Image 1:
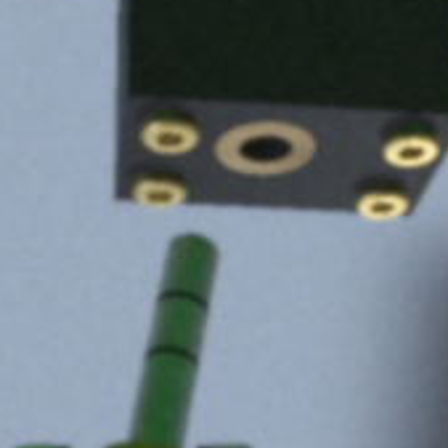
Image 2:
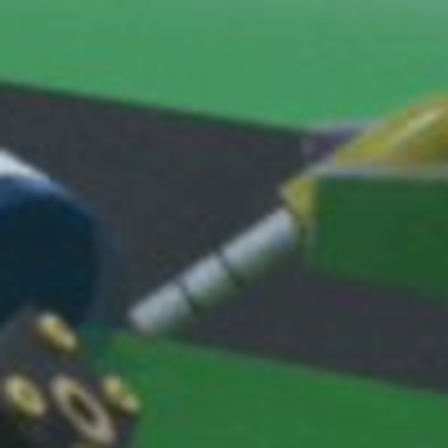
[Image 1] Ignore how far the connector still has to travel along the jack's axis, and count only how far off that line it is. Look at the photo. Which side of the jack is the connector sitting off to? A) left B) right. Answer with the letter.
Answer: A
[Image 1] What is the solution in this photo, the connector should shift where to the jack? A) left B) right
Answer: B
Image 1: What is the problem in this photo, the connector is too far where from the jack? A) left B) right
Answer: A
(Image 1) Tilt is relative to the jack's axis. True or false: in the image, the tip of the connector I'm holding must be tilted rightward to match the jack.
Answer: False
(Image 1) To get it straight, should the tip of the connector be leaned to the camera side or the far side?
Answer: Lean it 11° to the camera side.
